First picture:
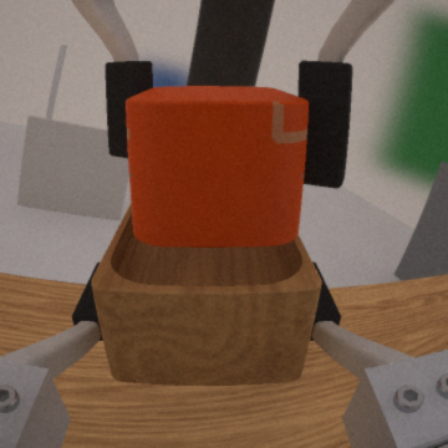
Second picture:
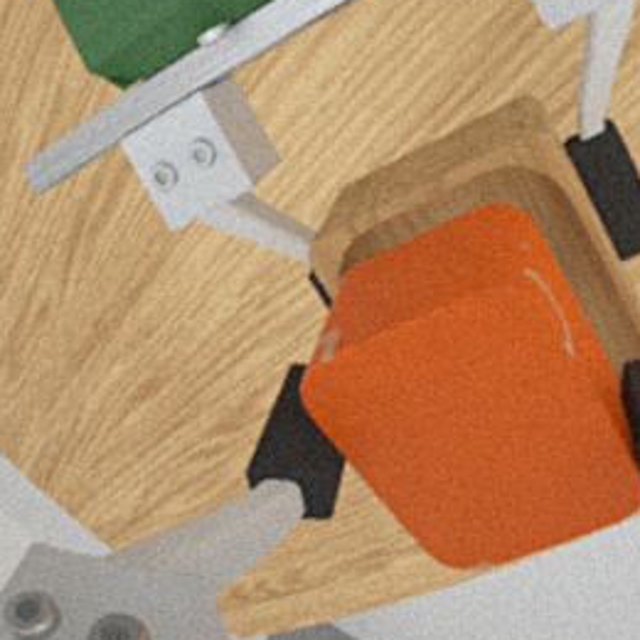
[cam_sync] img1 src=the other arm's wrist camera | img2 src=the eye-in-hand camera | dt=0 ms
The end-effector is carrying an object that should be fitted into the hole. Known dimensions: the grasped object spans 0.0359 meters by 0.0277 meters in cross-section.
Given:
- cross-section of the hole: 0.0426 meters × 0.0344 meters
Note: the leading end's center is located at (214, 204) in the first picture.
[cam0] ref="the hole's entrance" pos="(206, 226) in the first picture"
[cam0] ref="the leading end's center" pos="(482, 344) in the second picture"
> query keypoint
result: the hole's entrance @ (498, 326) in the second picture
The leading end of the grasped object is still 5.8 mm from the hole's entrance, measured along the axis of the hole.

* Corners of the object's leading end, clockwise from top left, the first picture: (157, 176), (268, 176), (305, 246), (127, 246)
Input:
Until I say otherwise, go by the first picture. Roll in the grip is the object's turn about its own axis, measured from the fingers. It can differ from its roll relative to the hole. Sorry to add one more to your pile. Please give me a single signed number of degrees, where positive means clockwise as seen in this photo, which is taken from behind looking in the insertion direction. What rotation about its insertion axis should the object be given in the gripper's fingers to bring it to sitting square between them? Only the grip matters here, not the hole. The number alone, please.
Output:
27
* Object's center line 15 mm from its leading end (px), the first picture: (215, 129)
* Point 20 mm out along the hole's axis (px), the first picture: (206, 132)
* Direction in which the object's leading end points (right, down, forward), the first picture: [0.00, 0.97, 0.25]
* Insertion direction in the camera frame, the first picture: [0.00, 0.97, 0.25]
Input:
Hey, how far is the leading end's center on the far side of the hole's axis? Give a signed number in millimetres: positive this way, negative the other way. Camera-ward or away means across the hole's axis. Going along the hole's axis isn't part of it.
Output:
-2
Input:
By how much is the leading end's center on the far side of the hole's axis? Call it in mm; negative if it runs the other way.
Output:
-2
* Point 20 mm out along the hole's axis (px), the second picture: (501, 414)
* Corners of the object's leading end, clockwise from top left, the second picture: (322, 279), (515, 187), (629, 397), (456, 467)
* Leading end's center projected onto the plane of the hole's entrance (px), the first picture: (214, 230)
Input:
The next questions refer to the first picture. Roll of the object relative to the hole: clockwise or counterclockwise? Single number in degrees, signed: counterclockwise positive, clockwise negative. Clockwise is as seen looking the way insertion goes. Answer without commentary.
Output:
0
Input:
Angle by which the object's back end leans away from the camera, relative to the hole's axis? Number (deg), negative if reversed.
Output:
0
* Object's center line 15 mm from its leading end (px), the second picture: (482, 414)
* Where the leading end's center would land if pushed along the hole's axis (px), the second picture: (482, 322)
